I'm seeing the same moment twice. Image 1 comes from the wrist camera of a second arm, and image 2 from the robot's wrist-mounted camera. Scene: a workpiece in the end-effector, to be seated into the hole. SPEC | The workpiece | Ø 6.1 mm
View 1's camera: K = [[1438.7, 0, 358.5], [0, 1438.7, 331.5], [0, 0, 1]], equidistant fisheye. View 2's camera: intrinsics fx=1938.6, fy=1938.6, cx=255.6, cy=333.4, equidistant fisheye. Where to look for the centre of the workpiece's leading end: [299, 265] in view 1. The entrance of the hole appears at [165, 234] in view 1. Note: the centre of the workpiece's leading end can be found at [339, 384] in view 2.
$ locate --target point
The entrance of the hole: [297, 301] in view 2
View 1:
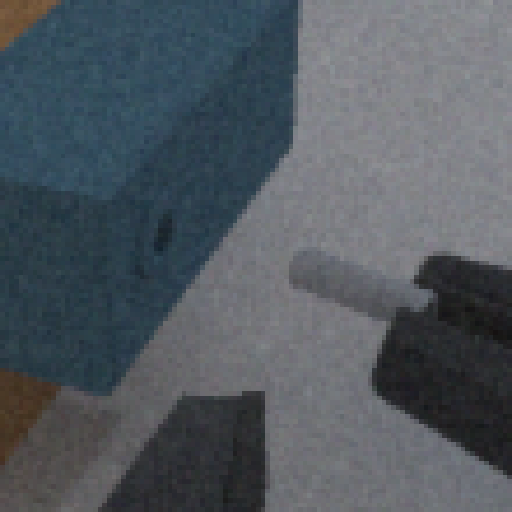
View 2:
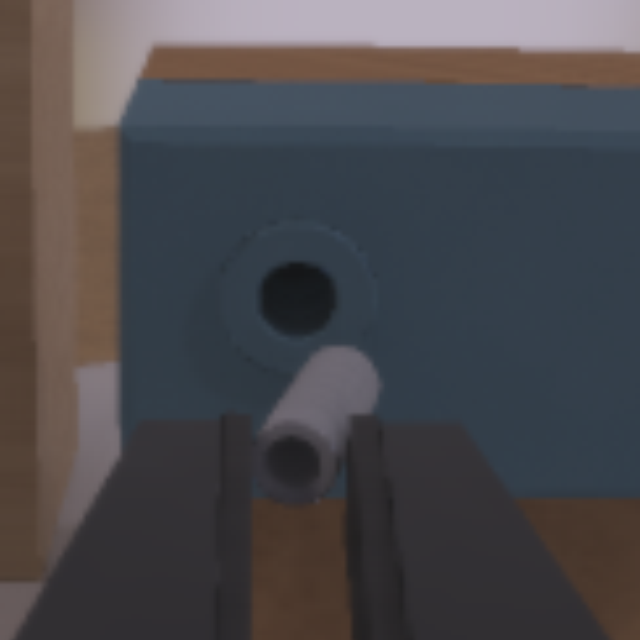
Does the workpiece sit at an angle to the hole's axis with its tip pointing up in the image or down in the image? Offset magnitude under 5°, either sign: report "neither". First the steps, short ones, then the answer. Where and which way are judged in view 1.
Tip at [299, 265]
20 mm back along its center line: [426, 314]
If it were straight, that would be at [437, 299]
The difference has a component of 17.1 px down in the image
At about 7.37 px/mm, that's 17.1 / 7.37 = 2.3 mm
Its tail end leans asin(2.3 / 20) = 7° that way, so its tip points up in the image
So: up

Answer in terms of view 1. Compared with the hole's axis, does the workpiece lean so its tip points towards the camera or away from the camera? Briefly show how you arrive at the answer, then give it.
If it were straight, the workpiece would be seen about 75° from end-on
It's seen about 66° from end-on
Its tail end leans 75 - 66 = 9° towards the camera, so its tip points away from the camera
So: away

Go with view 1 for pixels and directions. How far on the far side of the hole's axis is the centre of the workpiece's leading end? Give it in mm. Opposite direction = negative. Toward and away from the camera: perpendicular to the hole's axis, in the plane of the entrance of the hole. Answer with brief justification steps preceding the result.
View 1: tip at [299, 265], hole at [165, 234]
View 2: tip at [339, 384], hole at [297, 301]
Let g be the gap along the axis, d the offset away from view 1's camera, and s the offset downward in view 1
s ≈ -0.1 mm
In view 1 it looks 19.2 mm out along the axis: 0.94 g + 0.35 d = 19.2
In view 2 it looks 2.5 mm across the axis (right is positive): 0.73 d - 0.69 s = 2.5
Solving: g = 19.2 mm, d = 3.3 mm
So: 3.3

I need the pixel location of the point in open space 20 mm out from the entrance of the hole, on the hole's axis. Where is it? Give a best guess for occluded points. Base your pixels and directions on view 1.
[298, 266]

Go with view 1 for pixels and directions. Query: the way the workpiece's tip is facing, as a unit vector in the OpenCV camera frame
[-0.87, -0.34, 0.36]

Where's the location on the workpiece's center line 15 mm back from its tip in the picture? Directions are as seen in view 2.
[305, 441]

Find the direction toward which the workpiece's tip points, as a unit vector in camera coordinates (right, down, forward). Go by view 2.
[0.20, -0.24, 0.95]

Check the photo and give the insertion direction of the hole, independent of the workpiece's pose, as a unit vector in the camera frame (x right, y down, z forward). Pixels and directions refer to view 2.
[0.00, -0.25, 0.97]

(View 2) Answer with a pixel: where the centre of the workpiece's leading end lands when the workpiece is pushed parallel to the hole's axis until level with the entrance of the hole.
[329, 323]

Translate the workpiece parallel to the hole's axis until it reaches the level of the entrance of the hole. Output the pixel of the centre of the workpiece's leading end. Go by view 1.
[173, 235]
